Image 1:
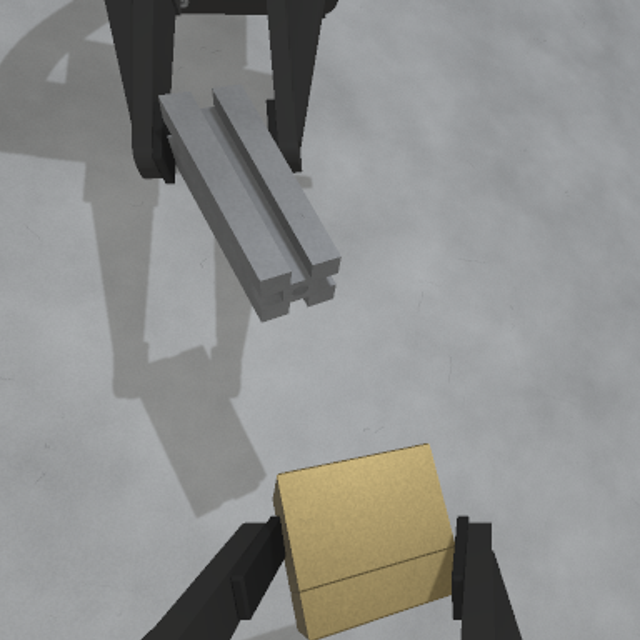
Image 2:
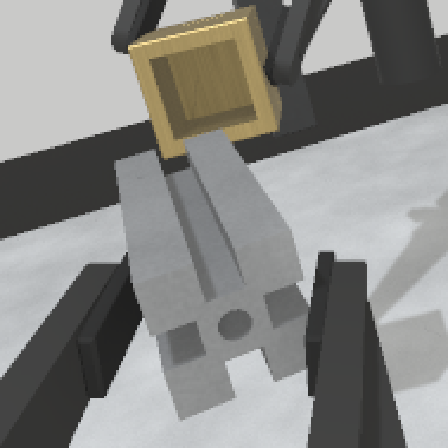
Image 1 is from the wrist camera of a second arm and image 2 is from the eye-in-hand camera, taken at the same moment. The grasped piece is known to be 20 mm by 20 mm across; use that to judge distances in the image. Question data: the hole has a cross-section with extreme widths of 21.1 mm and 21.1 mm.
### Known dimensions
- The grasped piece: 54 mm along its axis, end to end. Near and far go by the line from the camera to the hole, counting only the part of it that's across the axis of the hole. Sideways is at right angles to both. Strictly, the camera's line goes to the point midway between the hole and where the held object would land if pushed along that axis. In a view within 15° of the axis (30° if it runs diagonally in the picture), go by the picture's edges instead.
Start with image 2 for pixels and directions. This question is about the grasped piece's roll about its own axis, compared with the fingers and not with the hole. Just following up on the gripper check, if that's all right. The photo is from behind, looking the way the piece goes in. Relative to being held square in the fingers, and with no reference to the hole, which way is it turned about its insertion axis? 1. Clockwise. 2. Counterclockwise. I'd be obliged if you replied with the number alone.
2
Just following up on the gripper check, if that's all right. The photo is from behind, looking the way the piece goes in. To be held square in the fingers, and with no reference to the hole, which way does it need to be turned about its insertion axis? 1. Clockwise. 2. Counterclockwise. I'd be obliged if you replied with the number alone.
1
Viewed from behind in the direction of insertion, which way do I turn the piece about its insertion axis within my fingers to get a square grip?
Clockwise
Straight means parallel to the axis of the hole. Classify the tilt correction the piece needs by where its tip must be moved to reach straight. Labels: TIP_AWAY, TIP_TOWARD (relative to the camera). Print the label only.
TIP_TOWARD
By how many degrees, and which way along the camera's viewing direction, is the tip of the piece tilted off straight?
8° away from the camera
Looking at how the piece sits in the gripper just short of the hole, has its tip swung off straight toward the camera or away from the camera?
Its tip has swung 8° away from the camera.
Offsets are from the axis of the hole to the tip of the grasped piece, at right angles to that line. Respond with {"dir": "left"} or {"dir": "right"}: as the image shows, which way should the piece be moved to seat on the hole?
{"dir": "left"}
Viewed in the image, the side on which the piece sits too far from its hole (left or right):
Right
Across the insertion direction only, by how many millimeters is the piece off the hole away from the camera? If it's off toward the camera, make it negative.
+8 mm
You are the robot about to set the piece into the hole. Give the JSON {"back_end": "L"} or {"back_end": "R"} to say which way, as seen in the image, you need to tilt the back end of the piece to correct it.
{"back_end": "L"}
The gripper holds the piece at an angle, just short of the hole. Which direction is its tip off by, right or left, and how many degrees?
Left, 13 degrees
